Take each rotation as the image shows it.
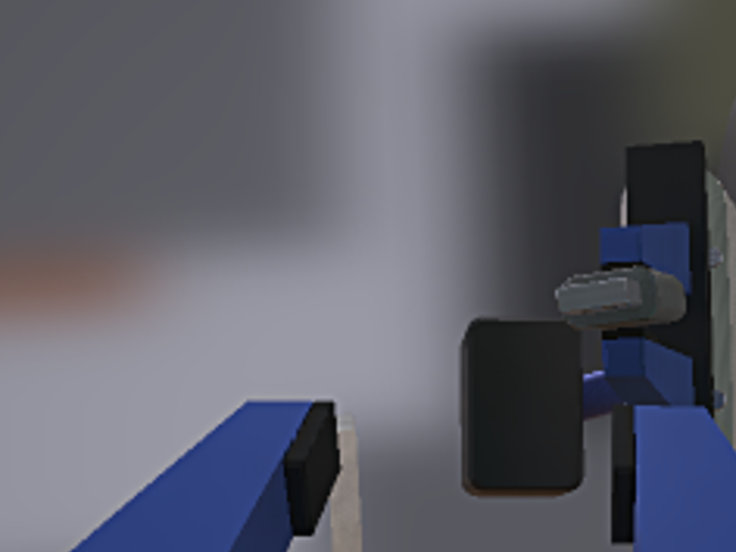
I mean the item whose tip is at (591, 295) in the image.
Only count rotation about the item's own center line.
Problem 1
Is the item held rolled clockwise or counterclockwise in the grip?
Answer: Counterclockwise
